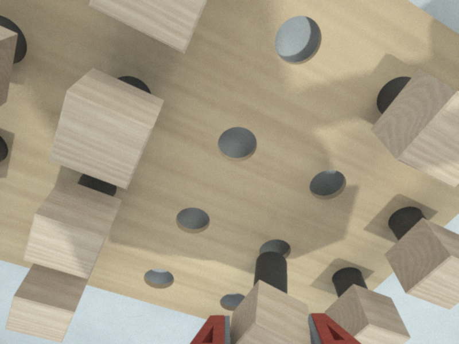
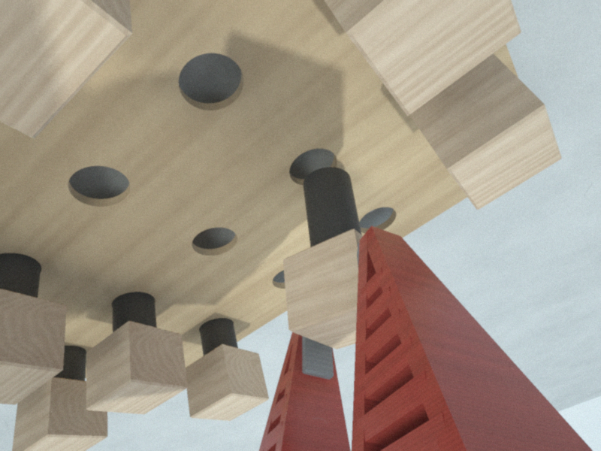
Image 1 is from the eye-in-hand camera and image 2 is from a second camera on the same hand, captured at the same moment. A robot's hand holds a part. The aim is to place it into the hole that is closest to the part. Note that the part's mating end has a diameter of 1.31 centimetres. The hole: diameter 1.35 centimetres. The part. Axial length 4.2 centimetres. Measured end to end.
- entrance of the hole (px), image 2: [313, 167]

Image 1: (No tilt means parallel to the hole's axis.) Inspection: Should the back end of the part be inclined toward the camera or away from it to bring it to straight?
The back end should be inclined 8.4° away from the camera.

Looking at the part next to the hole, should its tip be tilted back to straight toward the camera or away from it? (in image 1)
Its tip should be tilted back toward the camera.
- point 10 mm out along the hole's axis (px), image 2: [324, 194]
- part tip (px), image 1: [271, 263]
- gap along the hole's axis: 0.3 cm
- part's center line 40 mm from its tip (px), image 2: [349, 322]

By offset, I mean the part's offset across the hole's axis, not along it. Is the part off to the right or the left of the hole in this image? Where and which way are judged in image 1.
The left

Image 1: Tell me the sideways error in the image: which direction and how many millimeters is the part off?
Left, 2 mm

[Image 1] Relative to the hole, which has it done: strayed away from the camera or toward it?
away

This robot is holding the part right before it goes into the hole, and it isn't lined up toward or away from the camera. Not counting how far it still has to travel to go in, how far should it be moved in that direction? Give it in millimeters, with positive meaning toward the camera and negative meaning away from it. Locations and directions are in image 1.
+4 mm

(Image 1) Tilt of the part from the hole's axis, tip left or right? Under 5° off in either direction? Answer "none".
right

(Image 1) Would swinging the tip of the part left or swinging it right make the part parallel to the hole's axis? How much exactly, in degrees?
left, 7.8°
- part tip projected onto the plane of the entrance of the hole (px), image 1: [270, 257]
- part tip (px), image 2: [326, 182]
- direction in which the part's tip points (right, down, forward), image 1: [0.14, -0.43, 0.89]
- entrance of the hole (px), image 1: [275, 251]
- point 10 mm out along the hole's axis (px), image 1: [278, 269]
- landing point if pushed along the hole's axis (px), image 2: [323, 174]
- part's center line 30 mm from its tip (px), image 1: [268, 322]

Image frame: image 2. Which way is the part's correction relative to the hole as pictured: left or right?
Left

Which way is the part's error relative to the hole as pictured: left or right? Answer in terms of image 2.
Right
